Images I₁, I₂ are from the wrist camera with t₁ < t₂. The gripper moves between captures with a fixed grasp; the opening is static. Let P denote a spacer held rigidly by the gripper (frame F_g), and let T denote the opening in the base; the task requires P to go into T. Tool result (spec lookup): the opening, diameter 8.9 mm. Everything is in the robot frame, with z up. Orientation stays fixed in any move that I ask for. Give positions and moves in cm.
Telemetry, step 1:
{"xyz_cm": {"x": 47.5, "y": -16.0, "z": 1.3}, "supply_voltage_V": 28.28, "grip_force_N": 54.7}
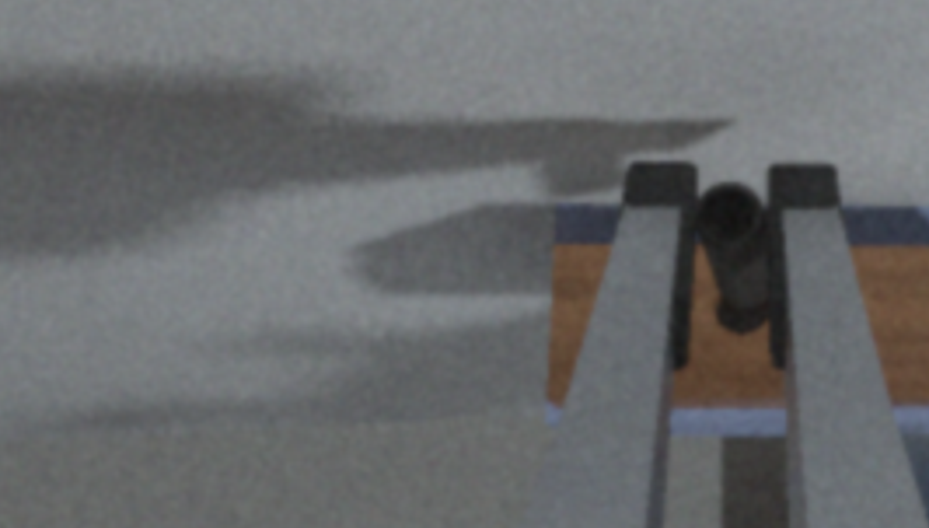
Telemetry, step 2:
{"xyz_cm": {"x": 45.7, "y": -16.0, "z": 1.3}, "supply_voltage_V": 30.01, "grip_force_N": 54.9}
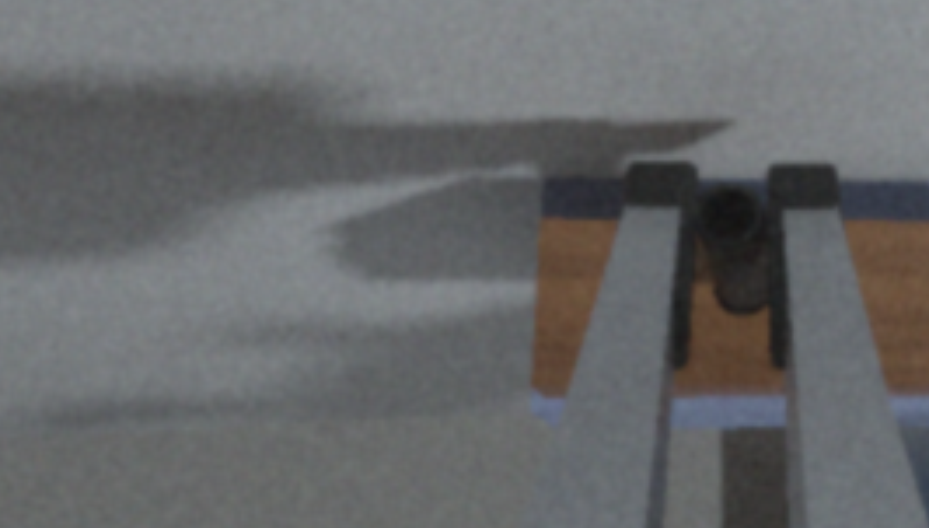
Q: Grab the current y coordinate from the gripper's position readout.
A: -16.0 cm

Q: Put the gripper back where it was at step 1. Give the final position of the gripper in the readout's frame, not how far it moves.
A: {"x": 47.5, "y": -16.0, "z": 1.3}

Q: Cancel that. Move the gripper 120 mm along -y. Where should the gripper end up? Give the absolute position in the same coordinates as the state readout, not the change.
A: {"x": 45.7, "y": -28.0, "z": 1.3}

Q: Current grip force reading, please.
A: 54.9 N
